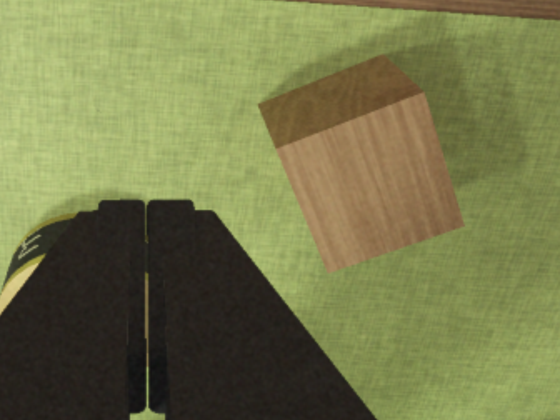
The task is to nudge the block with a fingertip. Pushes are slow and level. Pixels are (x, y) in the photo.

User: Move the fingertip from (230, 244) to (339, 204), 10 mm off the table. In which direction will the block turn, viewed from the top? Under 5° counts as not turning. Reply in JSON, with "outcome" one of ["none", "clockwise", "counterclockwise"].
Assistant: {"outcome": "counterclockwise"}
